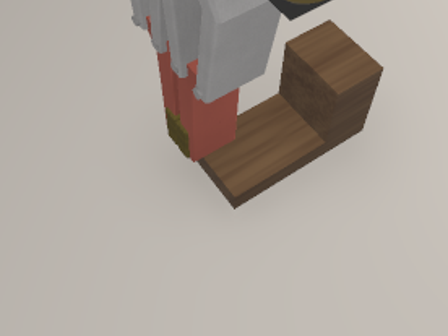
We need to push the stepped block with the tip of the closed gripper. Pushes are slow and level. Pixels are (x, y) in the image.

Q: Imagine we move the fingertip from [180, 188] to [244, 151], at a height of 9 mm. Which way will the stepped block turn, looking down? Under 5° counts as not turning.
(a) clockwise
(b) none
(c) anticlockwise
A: b
